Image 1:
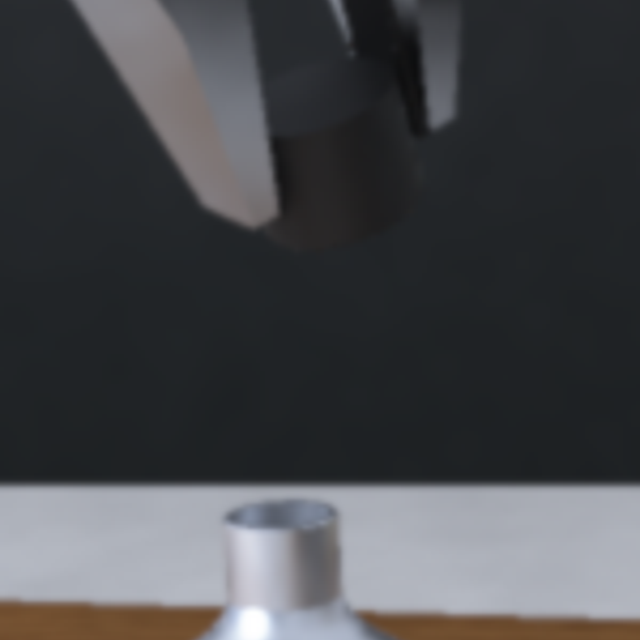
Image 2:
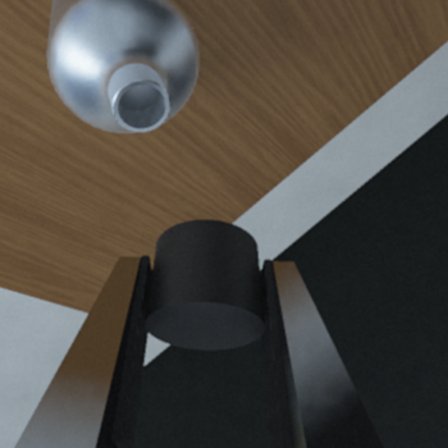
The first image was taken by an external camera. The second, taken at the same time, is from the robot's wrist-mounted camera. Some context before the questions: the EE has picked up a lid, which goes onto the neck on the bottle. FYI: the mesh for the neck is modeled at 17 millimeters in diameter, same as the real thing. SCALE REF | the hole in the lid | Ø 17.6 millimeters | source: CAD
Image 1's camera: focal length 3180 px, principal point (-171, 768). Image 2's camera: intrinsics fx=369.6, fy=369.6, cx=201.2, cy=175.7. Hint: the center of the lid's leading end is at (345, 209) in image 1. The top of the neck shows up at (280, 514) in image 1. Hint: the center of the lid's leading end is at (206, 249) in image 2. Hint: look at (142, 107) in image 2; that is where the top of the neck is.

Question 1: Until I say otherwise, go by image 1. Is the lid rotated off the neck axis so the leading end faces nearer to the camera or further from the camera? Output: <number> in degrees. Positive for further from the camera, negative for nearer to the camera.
16

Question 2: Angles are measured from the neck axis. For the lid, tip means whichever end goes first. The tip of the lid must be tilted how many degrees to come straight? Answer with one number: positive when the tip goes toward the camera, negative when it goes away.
+16°

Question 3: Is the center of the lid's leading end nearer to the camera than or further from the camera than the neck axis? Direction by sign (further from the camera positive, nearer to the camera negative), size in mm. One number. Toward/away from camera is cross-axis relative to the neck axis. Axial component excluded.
-8.3

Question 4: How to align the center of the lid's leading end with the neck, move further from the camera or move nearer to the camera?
further

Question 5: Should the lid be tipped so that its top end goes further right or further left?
right

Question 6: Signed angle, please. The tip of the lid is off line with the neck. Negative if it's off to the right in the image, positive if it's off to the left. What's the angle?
-12°
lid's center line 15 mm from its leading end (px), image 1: (318, 113)
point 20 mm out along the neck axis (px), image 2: (154, 144)
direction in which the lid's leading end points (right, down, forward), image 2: [0.03, -0.72, 0.69]
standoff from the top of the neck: 45.5 mm
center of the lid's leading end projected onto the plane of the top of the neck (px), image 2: (165, 142)
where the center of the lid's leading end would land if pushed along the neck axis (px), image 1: (361, 523)
